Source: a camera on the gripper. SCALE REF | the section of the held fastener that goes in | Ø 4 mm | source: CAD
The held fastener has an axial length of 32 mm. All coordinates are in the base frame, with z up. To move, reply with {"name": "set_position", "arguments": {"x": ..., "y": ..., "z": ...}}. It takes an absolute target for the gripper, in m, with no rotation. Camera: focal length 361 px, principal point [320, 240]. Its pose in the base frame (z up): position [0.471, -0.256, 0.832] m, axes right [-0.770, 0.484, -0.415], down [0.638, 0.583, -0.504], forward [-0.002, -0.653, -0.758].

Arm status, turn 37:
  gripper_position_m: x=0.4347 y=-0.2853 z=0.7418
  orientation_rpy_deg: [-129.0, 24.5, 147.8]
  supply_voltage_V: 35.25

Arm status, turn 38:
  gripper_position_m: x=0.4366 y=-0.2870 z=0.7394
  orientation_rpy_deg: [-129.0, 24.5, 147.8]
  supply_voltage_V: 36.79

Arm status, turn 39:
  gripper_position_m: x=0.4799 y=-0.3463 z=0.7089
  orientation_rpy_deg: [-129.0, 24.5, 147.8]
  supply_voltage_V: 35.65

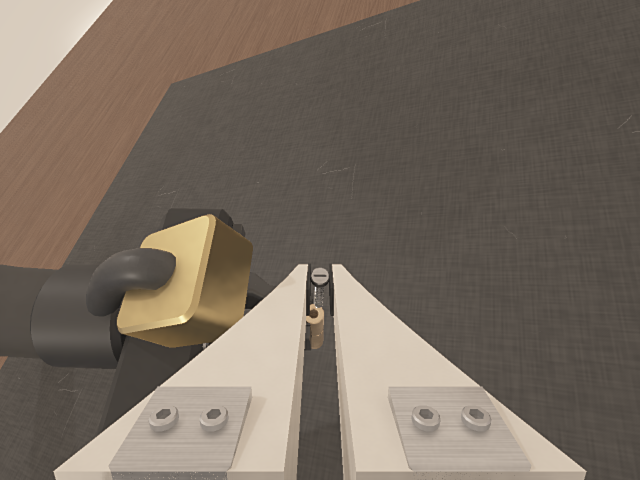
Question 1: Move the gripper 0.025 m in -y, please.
{"name": "set_position", "arguments": {"x": 0.4799, "y": -0.3713, "z": 0.7089}}
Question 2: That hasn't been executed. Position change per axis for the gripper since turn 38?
x=0.0433 y=-0.0593 z=-0.0305
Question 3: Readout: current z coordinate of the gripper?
0.7089 m
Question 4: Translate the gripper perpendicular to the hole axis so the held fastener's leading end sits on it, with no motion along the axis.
{"name": "set_position", "arguments": {"x": 0.4827, "y": -0.3460, "z": 0.7098}}
